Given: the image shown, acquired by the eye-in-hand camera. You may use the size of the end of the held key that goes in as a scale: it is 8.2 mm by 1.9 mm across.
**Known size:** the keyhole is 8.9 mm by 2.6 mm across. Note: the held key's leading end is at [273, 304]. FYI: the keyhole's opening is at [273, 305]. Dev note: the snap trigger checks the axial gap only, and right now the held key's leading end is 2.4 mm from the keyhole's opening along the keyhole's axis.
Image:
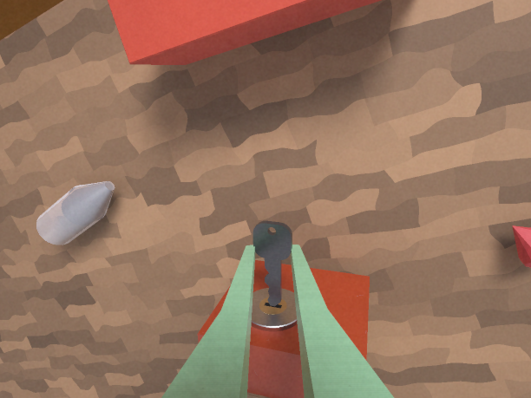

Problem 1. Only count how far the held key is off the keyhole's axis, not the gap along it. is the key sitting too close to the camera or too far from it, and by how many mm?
too close to the camera, 2.7 mm
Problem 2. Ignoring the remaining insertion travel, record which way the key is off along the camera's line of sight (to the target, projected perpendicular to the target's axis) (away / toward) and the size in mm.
Toward, 2.7 mm
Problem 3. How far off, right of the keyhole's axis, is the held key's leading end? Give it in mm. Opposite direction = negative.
0.0
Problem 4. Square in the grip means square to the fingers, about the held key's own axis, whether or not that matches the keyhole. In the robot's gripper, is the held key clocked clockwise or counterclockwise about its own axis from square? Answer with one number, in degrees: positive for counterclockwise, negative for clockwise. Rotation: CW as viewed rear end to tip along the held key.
-16
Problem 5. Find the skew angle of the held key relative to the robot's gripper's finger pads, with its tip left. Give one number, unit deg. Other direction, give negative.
0
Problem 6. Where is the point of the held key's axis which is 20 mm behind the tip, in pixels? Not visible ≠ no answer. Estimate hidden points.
[272, 270]
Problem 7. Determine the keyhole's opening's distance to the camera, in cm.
18.8 cm
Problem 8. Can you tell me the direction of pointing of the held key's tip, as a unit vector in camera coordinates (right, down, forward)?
[0.00, 0.94, 0.34]
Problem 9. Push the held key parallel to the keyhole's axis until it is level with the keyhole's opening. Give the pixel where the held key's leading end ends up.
[273, 308]
